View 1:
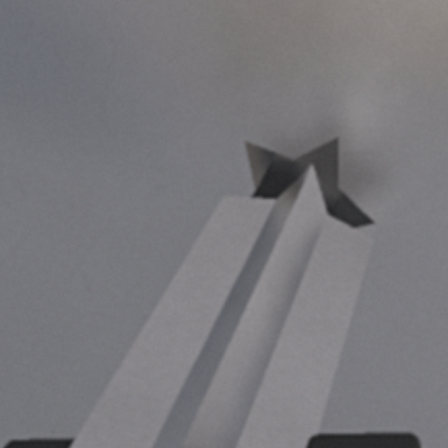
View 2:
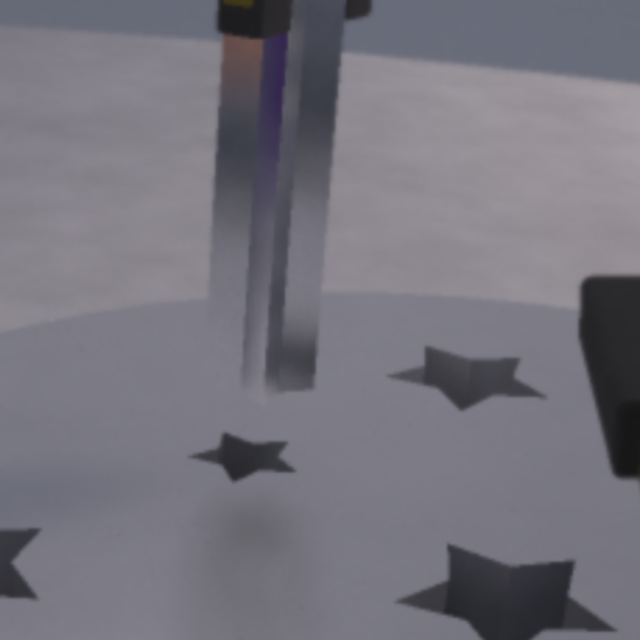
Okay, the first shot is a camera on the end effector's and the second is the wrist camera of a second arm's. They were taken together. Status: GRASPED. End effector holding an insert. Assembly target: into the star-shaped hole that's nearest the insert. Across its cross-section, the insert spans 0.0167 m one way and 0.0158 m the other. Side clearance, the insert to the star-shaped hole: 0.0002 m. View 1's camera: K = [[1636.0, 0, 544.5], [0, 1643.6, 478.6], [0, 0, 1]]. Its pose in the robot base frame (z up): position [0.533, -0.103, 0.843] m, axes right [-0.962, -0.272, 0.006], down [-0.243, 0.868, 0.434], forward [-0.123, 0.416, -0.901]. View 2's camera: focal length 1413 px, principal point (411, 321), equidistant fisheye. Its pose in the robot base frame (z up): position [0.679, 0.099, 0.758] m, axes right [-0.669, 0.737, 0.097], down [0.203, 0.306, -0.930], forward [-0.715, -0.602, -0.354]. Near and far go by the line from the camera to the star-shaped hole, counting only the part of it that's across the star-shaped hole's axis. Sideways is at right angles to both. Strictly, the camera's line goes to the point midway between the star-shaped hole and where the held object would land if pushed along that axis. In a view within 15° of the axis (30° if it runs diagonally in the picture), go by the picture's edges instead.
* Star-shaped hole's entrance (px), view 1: (298, 202)
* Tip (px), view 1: (293, 240)
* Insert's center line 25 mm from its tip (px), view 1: (259, 320)
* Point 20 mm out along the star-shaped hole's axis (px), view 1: (273, 256)
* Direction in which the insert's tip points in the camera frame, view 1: [-0.01, -0.43, 0.90]
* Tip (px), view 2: (257, 381)
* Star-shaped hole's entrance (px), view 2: (246, 456)
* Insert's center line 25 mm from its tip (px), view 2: (267, 224)
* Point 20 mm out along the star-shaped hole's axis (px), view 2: (252, 337)
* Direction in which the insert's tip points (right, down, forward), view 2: [-0.10, 0.93, 0.35]
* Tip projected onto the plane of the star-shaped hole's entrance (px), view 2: (253, 455)
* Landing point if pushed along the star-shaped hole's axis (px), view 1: (308, 207)

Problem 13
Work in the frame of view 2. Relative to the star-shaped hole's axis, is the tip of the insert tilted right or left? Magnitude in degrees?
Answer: 0°

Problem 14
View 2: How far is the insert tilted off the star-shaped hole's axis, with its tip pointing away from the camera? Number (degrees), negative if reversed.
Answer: 0

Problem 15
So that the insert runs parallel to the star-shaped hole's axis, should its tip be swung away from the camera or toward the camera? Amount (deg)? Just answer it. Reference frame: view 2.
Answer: 0°

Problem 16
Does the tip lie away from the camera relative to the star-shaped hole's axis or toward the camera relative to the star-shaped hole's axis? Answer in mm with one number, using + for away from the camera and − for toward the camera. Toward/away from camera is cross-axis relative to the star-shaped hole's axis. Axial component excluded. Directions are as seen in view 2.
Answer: 1

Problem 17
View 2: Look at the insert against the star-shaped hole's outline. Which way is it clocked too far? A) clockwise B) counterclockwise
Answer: B

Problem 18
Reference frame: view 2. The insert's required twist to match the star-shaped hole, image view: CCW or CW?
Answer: CW
